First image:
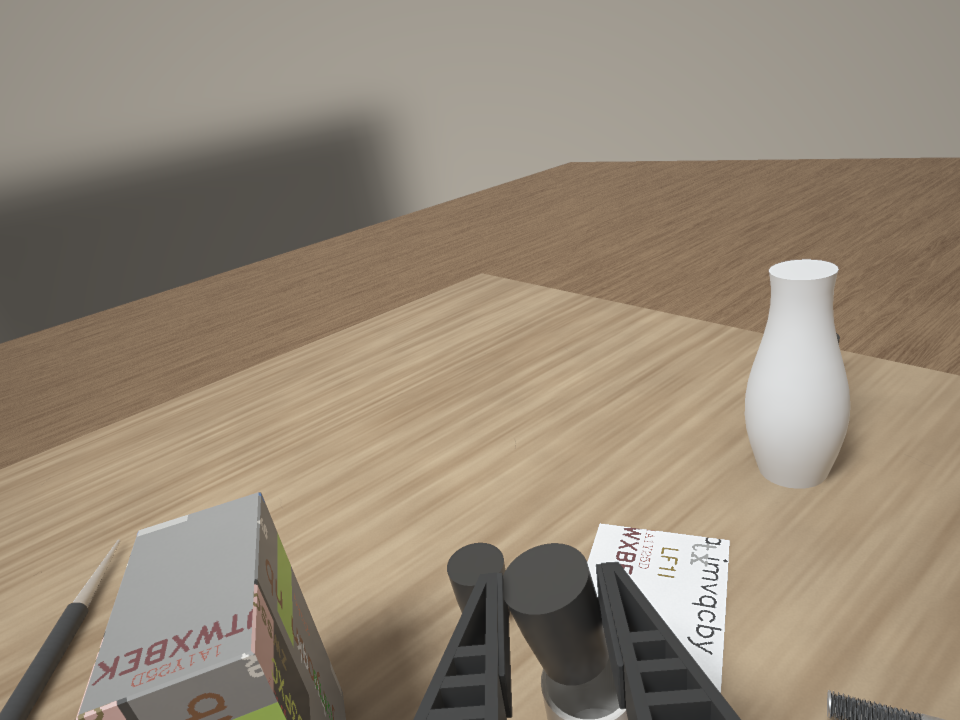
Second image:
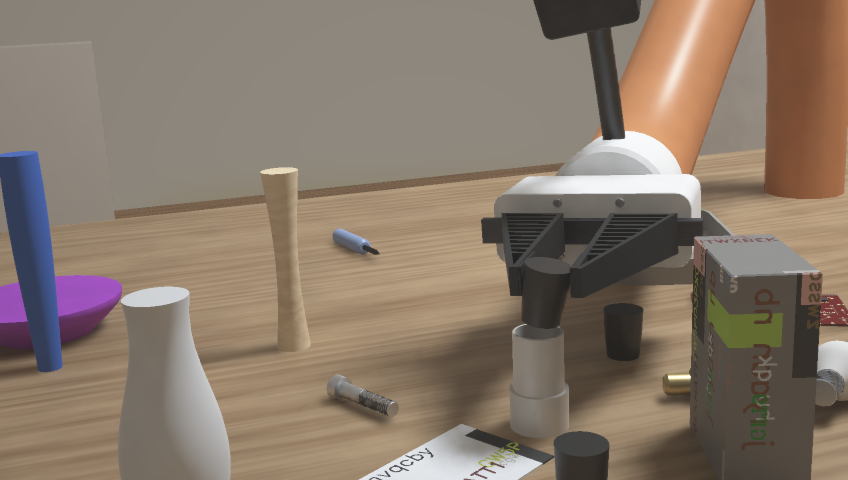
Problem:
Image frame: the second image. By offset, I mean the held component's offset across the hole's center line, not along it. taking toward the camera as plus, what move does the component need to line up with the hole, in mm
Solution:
-3.4 mm

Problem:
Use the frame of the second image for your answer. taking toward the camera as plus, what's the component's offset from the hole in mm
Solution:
+3.4 mm

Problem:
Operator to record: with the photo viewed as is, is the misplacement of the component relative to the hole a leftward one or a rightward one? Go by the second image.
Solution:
Rightward

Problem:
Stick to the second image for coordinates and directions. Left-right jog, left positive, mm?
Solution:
1.2 mm

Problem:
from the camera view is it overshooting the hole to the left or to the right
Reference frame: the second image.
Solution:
to the right

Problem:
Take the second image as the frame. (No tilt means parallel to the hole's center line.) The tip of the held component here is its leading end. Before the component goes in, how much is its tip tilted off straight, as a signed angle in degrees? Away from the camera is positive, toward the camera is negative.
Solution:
+3°

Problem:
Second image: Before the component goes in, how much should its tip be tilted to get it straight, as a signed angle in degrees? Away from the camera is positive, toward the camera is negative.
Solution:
-3°

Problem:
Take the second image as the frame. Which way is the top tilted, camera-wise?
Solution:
Toward the camera.

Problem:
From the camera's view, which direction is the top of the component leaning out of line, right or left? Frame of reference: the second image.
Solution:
Right
